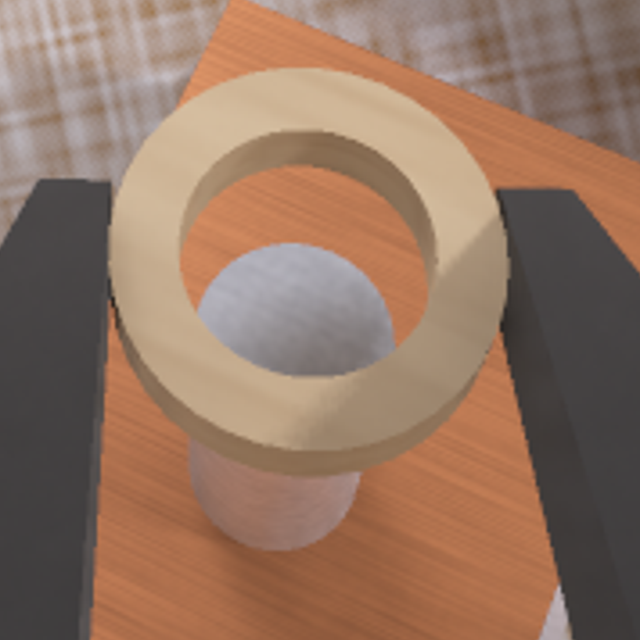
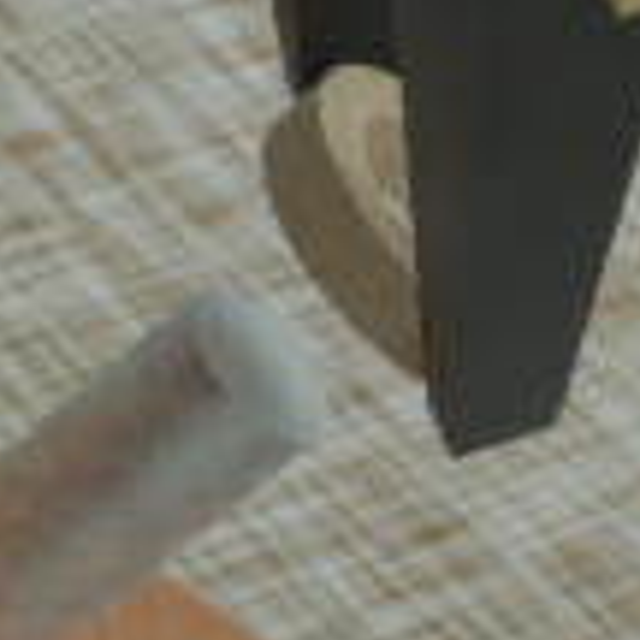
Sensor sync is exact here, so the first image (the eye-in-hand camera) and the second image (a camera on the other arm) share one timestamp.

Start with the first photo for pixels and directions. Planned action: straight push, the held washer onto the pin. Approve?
Yes. It's lined up and straight, so guide it straight on.
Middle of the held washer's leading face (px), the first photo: [302, 283]
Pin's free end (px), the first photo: [293, 339]
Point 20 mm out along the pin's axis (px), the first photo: [312, 224]
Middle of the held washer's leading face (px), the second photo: [381, 256]
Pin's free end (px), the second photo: [259, 363]
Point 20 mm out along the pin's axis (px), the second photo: [480, 180]
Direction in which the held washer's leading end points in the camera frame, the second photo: [-0.70, 0.62, 0.36]
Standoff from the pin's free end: 11.5 mm
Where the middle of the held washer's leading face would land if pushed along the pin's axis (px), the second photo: [255, 360]
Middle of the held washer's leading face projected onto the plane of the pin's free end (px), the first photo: [292, 345]
